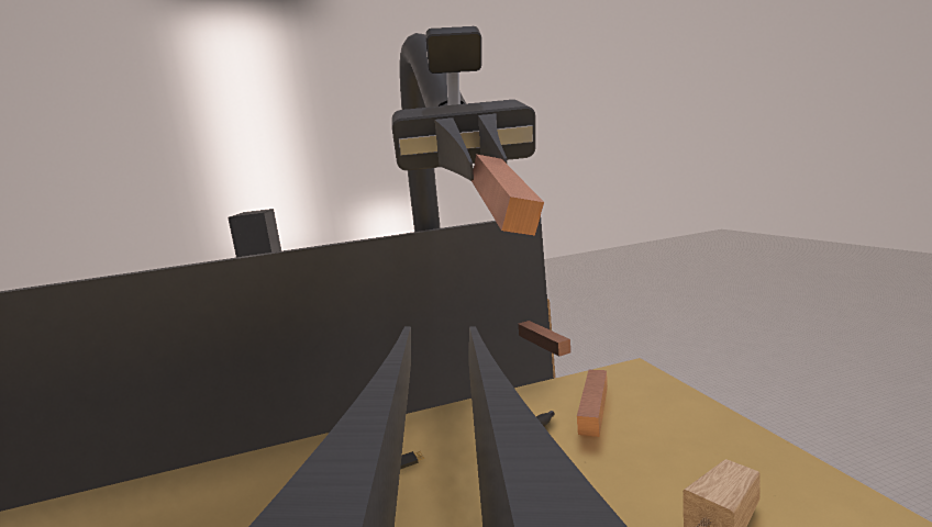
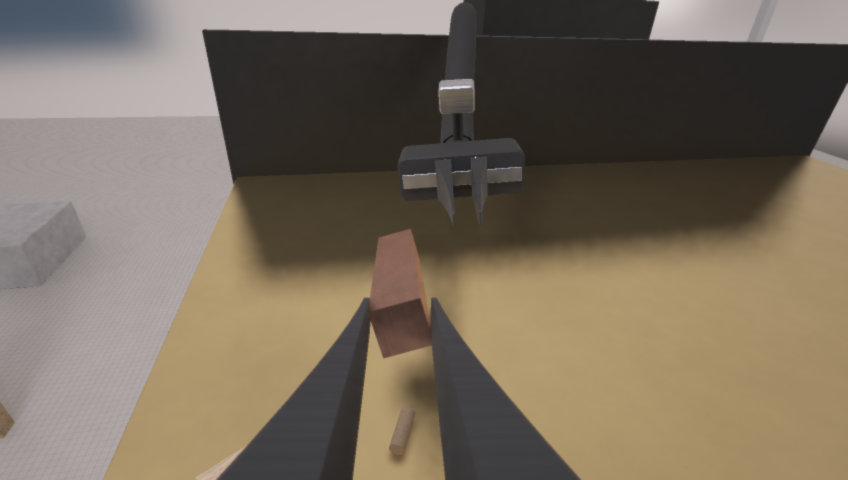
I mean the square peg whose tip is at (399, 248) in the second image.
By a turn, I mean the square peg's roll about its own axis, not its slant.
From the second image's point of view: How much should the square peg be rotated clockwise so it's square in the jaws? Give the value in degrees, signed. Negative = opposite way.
+16
